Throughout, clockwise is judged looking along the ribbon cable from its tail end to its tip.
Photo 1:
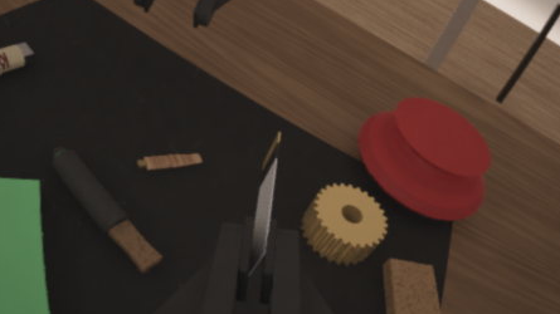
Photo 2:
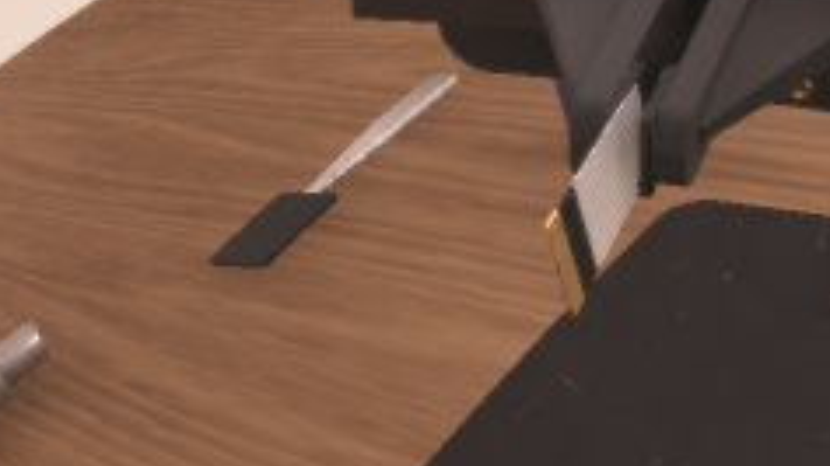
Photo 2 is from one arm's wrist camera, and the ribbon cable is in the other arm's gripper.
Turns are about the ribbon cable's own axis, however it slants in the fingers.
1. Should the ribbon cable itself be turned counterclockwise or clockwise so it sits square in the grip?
counterclockwise
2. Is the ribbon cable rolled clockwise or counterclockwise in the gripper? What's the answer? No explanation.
clockwise
